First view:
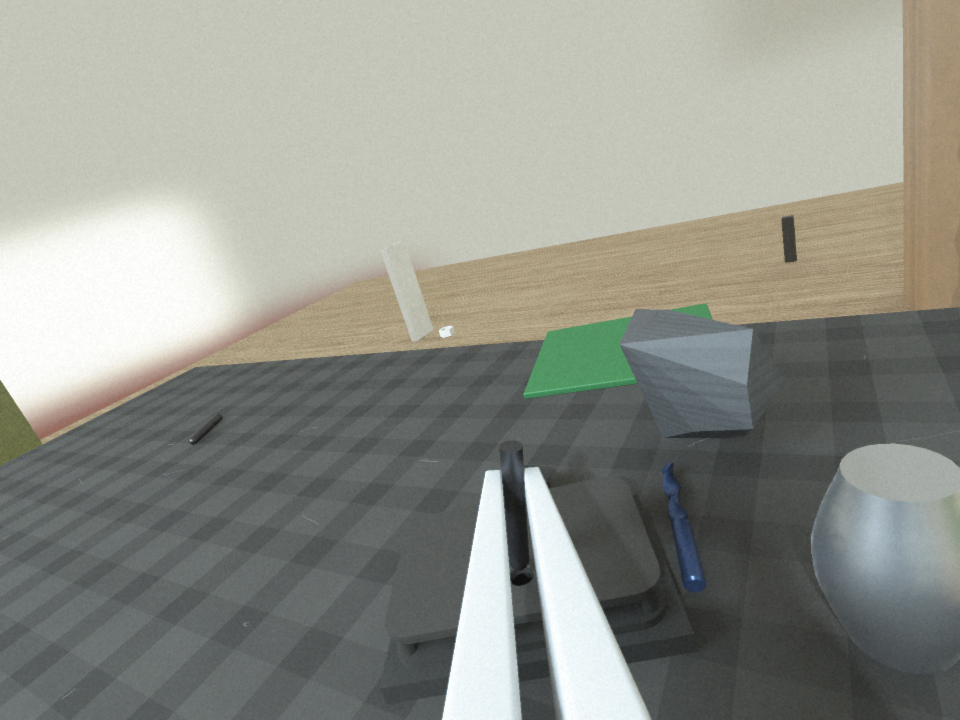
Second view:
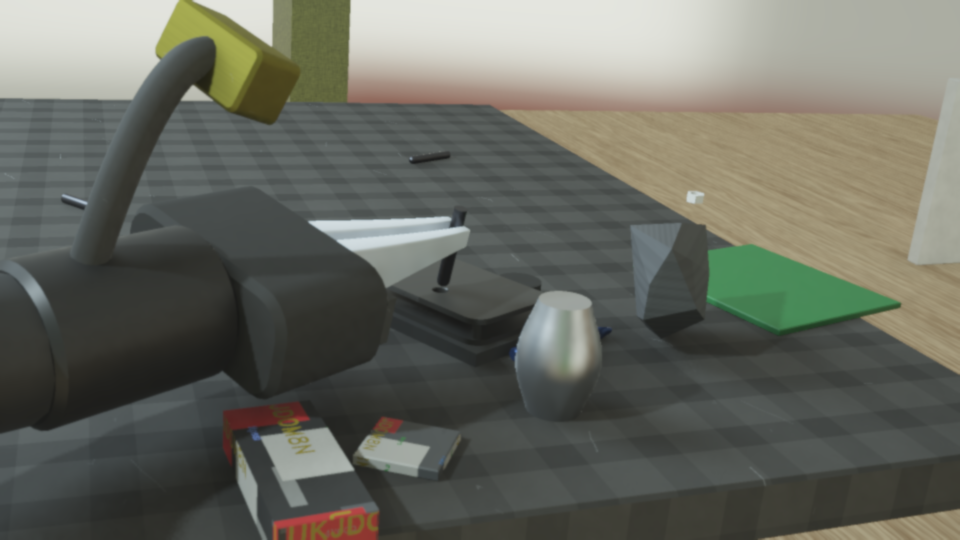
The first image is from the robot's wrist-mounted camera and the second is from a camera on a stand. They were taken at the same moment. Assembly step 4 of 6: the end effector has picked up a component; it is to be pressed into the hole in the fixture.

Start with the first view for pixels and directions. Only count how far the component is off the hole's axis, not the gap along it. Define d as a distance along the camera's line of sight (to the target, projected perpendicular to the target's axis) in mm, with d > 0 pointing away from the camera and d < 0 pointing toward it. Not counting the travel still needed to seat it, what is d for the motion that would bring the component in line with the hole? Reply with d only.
-1.3
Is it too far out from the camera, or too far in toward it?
Too far out from the camera, 1.3 mm.
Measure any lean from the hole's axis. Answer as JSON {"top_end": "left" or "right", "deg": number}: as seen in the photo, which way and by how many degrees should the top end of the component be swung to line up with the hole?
{"top_end": "left", "deg": 11}
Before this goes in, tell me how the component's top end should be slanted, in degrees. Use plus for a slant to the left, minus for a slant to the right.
+11°
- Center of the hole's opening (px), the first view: (521, 575)
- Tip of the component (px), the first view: (519, 567)
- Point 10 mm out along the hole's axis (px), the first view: (513, 551)
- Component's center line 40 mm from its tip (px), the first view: (512, 462)
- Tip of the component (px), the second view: (442, 285)
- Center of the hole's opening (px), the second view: (440, 289)
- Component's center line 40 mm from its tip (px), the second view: (458, 218)
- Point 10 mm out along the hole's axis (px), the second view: (441, 272)
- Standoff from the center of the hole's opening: 2.1 mm
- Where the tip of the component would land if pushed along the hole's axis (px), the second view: (441, 289)
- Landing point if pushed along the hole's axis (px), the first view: (520, 572)
